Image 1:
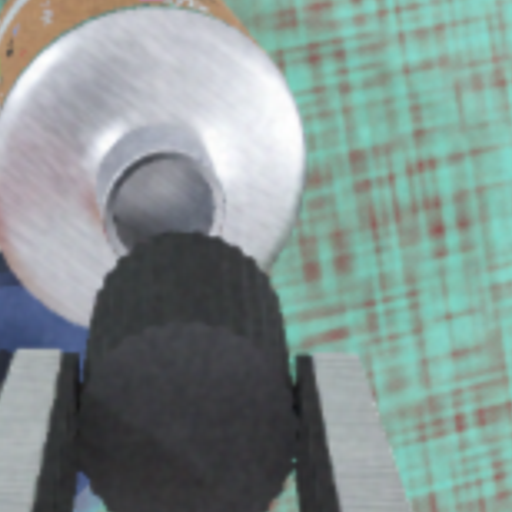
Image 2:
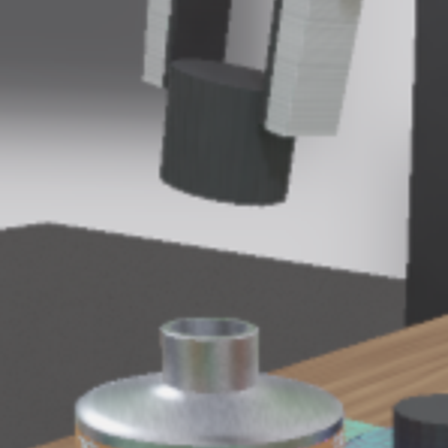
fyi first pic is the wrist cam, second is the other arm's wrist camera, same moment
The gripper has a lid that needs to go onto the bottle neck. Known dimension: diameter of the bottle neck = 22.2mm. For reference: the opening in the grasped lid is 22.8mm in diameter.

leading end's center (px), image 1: [186, 326]
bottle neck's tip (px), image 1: [164, 212]
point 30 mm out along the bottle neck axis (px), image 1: [194, 296]
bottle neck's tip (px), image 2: [209, 327]
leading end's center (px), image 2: [223, 187]
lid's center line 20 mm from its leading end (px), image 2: [235, 96]
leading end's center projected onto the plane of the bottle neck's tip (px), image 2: [225, 326]
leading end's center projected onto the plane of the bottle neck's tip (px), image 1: [157, 233]

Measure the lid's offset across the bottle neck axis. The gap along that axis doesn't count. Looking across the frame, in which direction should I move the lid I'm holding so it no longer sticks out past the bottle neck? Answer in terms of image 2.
To the left.

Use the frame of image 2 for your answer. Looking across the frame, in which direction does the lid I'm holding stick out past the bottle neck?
To the right.

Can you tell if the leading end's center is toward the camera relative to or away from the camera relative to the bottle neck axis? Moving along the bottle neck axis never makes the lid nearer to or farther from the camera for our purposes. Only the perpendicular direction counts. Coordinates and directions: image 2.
away

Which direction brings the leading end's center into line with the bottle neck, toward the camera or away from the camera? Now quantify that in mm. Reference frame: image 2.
toward, 1.5 mm

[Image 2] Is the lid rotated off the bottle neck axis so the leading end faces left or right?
left

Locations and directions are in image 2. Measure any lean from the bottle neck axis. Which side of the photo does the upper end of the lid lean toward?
The right.

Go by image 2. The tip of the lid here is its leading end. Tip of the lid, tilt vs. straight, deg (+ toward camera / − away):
-6°
